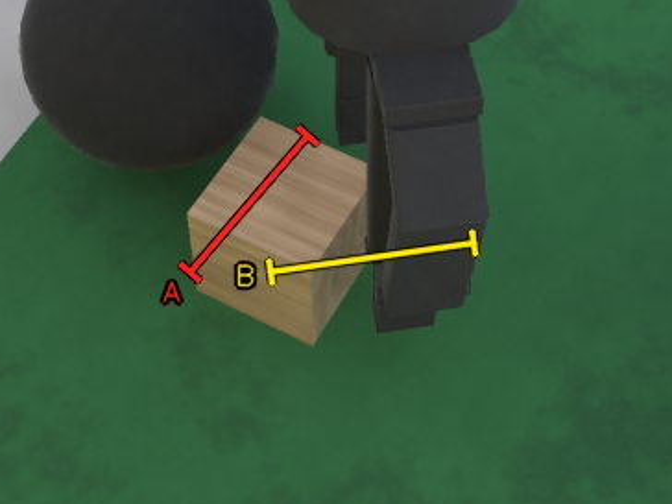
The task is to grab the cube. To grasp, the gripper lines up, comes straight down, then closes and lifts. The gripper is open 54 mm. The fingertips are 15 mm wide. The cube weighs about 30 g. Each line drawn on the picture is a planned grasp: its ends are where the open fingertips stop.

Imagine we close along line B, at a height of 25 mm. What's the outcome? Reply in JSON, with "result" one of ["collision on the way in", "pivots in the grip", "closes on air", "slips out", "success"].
{"result": "collision on the way in"}
